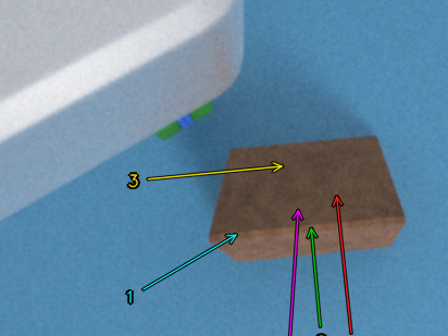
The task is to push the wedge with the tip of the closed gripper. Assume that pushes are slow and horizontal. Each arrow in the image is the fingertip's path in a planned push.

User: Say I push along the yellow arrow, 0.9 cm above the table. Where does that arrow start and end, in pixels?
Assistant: From [147, 179] to [281, 166]

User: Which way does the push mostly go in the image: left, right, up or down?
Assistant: right

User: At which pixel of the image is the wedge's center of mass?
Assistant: [308, 204]

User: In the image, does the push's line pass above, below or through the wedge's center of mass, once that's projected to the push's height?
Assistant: Above it

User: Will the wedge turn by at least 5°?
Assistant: Yes
